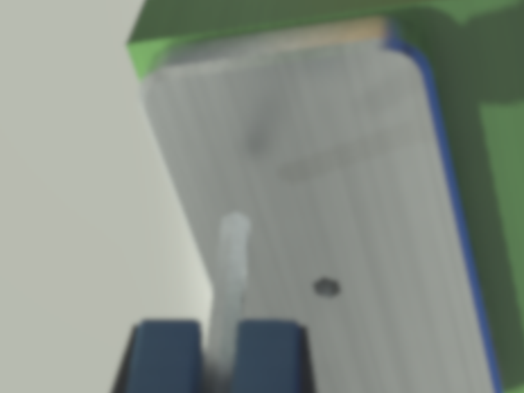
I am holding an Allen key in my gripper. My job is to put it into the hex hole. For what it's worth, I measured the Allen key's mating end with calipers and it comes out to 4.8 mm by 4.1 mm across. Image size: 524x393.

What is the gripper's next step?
Tilt the Allen key's tail end 4° left and 11° away from the camera, pivoting on its tip. Roll it 13° counterclockwise, as seen from its tail end. Shift the Allen key 1.61 cm right and 2.01 cm away from the camera. Then slide it straight in.
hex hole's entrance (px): (326, 287)
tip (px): (235, 223)
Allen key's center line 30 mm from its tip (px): (221, 358)
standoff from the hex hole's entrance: 0.88 cm
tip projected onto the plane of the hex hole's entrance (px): (244, 184)
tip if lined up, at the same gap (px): (322, 329)
